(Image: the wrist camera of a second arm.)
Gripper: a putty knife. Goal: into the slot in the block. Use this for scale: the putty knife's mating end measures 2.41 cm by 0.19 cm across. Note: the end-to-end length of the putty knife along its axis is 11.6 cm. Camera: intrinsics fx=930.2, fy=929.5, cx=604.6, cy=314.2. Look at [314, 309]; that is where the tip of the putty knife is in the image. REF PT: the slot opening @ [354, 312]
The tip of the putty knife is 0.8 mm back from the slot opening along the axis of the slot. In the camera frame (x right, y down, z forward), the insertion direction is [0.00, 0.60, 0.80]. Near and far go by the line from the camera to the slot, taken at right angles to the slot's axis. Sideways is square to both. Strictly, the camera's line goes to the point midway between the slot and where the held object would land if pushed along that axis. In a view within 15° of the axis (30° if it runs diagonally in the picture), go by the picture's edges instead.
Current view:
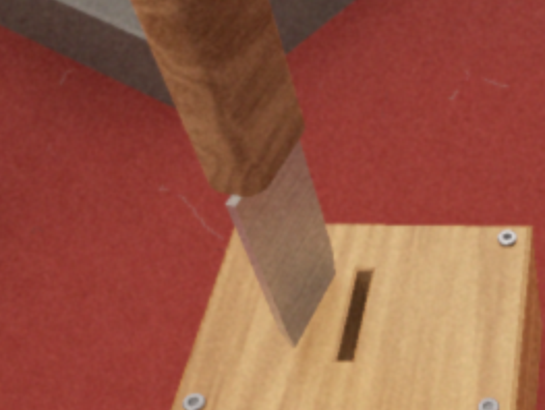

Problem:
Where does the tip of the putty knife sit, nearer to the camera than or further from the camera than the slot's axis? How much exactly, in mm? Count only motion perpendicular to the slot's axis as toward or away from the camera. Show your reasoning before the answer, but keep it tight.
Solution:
Tip at [314, 309], slot at [354, 312]
Gap along the axis ≈ 0.8 mm
Pushed straight in, it lands at [315, 311]
Its miss has a component of 14.0 px further from the camera
Scale that way ≈ 3.36 px/mm
Offset = 14.0 / 3.36 = 4.2 mm
=> 4.2 mm further
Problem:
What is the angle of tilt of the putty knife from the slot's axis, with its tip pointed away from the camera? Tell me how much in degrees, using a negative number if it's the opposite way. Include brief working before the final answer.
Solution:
If it were straight, the putty knife would be seen about 41° from end-on
It's seen about 40° from end-on
Its upper end leans 41 - 40 = 1° nearer to the camera, so its tip points further from the camera
=> +1
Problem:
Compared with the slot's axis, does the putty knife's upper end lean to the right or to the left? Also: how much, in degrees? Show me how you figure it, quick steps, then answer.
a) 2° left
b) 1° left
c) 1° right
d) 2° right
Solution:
Tip at [314, 309]
50 mm back along its center line: [256, 146]
If it were straight, that would be at [245, 146]
The difference has a component of 9.7 px to the right
At about 5.63 px/mm, that's 9.7 / 5.63 = 1.7 mm
Its upper end leans asin(1.7 / 50) = 2° that way, so its tip points to the left
=> d
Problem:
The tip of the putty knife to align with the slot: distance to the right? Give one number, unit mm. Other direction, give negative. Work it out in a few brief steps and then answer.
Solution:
Tip at [314, 309], slot at [354, 312]
Gap along the axis ≈ 0.8 mm
Pushed straight in, it lands at [315, 311]
Its miss has a component of 36.6 px to the left
Scale that way ≈ 4.53 px/mm
Offset = 36.6 / 4.53 = 8.1 mm
=> +8.1
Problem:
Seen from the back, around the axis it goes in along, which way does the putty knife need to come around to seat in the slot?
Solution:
Counterclockwise
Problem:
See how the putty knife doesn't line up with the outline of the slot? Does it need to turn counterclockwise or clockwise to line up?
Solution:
counterclockwise
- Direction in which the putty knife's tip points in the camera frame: [-0.04, 0.60, 0.80]
